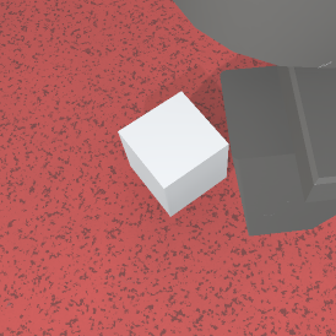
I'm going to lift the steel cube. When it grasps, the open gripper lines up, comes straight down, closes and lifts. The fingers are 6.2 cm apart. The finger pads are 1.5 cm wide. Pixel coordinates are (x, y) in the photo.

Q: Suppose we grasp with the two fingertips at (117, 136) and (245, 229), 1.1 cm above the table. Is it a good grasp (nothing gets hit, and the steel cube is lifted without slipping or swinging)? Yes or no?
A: Yes
